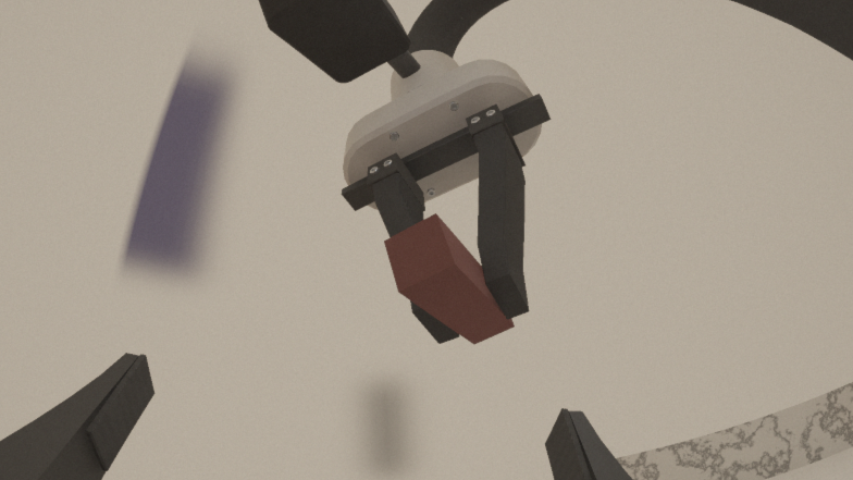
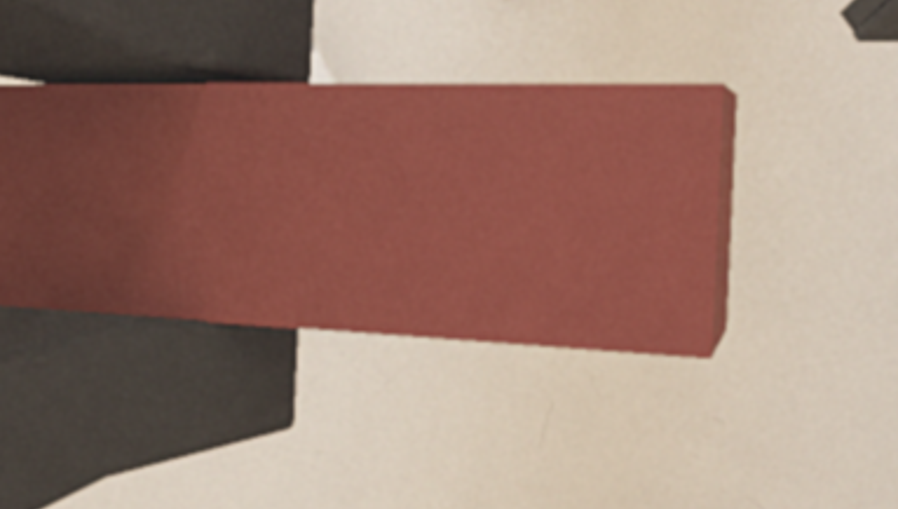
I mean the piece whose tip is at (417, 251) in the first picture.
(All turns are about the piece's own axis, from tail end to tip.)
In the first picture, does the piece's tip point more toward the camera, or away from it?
toward
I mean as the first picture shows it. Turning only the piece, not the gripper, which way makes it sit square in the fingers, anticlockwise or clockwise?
clockwise
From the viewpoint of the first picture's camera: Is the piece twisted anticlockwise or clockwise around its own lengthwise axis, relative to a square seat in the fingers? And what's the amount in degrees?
anticlockwise, 4°
